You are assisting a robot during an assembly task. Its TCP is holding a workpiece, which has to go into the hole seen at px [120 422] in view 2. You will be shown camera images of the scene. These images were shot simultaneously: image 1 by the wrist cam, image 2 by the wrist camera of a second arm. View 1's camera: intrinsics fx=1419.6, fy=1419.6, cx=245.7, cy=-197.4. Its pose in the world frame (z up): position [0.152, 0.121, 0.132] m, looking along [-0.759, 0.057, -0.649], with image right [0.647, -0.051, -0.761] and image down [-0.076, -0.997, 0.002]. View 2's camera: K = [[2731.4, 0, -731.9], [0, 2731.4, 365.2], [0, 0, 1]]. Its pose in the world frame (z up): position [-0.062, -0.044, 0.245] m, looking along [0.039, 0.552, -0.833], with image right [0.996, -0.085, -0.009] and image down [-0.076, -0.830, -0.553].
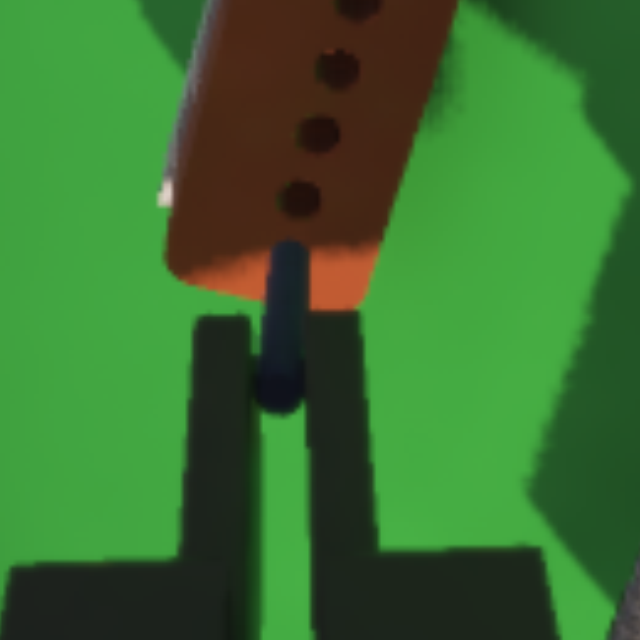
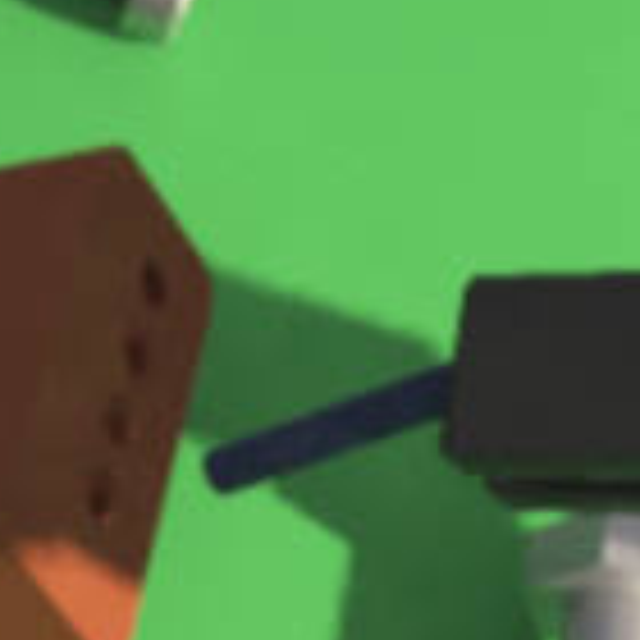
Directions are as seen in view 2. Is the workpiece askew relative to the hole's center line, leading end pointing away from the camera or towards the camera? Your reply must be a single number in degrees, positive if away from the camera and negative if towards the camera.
-5

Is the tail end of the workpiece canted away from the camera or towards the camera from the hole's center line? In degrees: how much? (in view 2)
Away, 5°

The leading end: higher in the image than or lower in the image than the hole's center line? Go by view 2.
Lower

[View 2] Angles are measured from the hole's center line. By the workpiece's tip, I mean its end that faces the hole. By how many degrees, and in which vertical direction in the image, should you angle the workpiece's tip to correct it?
14° up

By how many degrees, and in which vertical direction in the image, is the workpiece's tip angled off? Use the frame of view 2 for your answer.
14° down

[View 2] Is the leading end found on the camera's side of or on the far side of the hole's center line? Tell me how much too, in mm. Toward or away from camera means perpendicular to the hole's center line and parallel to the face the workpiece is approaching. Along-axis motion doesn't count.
Camera's side, 6.5 mm

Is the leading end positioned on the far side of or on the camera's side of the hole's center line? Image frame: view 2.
Camera's side
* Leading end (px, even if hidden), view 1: (290, 258)
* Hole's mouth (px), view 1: (318, 136)
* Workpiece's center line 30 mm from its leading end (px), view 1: (280, 381)
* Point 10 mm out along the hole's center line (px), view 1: (320, 184)
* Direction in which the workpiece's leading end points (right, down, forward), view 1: [0.06, -0.04, 1.00]
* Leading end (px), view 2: (211, 475)
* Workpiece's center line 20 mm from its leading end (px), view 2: (420, 399)
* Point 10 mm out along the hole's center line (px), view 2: (217, 410)
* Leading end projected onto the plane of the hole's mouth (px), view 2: (95, 487)
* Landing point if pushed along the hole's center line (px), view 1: (289, 199)

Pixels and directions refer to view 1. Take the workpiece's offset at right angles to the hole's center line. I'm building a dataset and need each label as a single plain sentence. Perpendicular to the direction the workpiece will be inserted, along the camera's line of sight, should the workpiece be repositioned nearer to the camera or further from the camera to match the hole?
It should be repositioned nearer to the camera.

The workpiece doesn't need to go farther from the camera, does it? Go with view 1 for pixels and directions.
No, it doesn't.
